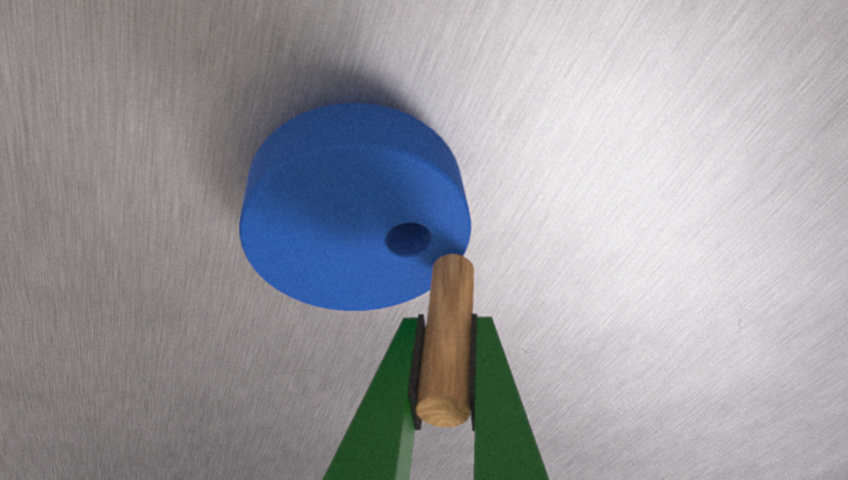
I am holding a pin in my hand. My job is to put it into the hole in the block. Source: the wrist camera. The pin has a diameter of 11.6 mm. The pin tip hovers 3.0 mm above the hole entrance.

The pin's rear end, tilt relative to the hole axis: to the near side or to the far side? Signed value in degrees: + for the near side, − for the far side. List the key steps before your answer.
If it were straight, the pin would be seen about 48° from end-on
It's seen about 42° from end-on
Its rear end leans 48 - 42 = 6° to the near side, so its leading end points to the far side
Answer: 6

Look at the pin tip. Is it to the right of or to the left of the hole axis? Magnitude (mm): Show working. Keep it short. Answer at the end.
Leading end at [453, 270], hole at [408, 240]
Gap along the axis ≈ 3.0 mm
Pushed straight in, it lands at [452, 262]
Its miss has a component of 39.7 px right
Scale that way ≈ 3.62 px/mm
Offset = 39.7 / 3.62 = 11.0 mm
Answer: Right, 11.0 mm

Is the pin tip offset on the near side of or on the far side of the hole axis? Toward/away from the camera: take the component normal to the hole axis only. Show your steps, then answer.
Leading end at [453, 270], hole at [408, 240]
Gap along the axis ≈ 3.0 mm
Pushed straight in, it lands at [452, 262]
Its miss has a component of 27.9 px to the far side
Scale that way ≈ 2.51 px/mm
Offset = 27.9 / 2.51 = 11.1 mm
Answer: Far side

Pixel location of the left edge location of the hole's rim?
[385, 244]

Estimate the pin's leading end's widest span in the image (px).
42 px

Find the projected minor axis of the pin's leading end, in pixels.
31 px

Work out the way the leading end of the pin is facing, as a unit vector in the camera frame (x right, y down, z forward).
[0.09, -0.62, 0.78]

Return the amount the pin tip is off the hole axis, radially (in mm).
15.6 mm
